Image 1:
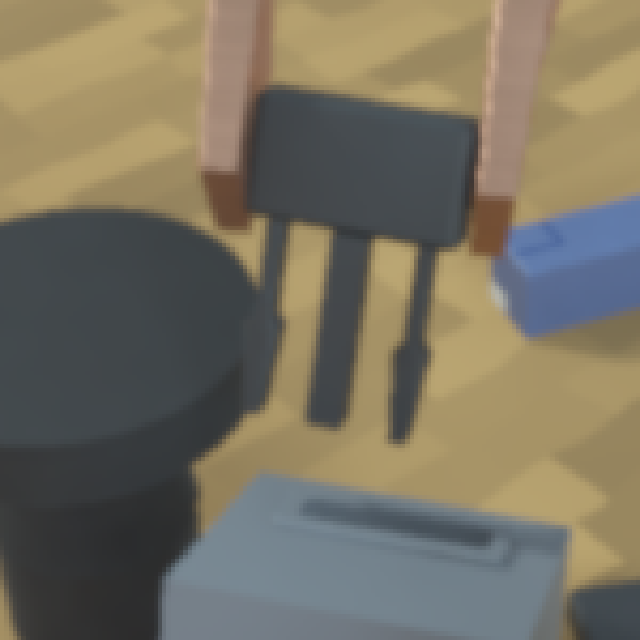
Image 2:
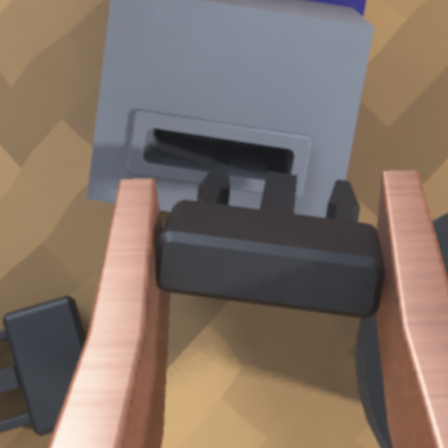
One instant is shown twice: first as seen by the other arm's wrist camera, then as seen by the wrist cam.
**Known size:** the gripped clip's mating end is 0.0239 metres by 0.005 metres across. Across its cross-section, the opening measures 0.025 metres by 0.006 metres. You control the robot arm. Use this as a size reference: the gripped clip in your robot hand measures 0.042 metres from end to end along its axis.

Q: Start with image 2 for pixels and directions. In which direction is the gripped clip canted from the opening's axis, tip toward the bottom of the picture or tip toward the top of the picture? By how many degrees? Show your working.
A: Tip at [280, 187]
30 mm back along its center line: [271, 247]
If it were straight, that would be at [285, 242]
The difference has a component of 5.9 px toward the bottom of the picture
At about 7.31 px/mm, that's 5.9 / 7.31 = 0.8 mm
Its back end leans asin(0.8 / 30) = 2° that way, so its tip points toward the top of the picture
Answer: 2° up
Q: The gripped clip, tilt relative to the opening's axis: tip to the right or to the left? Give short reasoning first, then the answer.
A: Tip at [280, 187]
30 mm back along its center line: [271, 247]
If it were straight, that would be at [285, 242]
The difference has a component of 13.9 px to the left
At about 7.66 px/mm, that's 13.9 / 7.66 = 1.8 mm
Its back end leans asin(1.8 / 30) = 3° that way, so its tip points to the right
Answer: Right
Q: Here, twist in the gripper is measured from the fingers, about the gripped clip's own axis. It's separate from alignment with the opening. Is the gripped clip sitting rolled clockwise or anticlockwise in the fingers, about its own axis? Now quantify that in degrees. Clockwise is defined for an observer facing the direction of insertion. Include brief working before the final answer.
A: Across its tip, its midline runs from [212, 178] to [348, 196]
Square in the fingers, that would run from [212, 188] to [349, 186]
So it's rolled about 9° clockwise
Answer: 9° clockwise
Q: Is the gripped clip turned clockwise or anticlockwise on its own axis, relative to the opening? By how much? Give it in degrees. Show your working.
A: Across its tip, its midline runs from [212, 178] to [348, 196]
Matched to the opening, that would run from [212, 176] to [348, 199]
So it's rolled about 2° anticlockwise
Answer: 2° anticlockwise
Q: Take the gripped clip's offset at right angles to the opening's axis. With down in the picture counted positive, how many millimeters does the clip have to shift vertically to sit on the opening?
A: -2.6 mm
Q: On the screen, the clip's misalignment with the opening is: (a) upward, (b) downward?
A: (b) downward
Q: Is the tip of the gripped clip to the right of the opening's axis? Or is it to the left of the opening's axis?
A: Right
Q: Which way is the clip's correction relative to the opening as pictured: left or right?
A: Left
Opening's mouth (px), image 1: [395, 523]
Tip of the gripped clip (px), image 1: [326, 423]
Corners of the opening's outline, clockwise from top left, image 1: [308, 497], [496, 531], [487, 550], [294, 514]
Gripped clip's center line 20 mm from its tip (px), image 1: [347, 272]
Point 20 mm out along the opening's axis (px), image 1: [408, 374]
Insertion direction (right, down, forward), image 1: [-0.07, 0.96, 0.26]
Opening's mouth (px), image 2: [218, 155]
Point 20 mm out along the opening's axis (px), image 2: [214, 183]
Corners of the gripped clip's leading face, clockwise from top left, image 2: [214, 163], [350, 181], [346, 211], [210, 194]
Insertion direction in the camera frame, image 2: [0.02, -0.28, 0.96]
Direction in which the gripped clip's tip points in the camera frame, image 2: [0.08, -0.30, 0.95]
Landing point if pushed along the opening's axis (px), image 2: [278, 171]
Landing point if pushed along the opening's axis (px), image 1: [320, 505]
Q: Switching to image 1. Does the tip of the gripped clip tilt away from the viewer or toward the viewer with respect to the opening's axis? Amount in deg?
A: 1° toward
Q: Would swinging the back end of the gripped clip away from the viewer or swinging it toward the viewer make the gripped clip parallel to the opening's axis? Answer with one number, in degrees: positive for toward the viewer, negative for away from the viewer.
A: 1
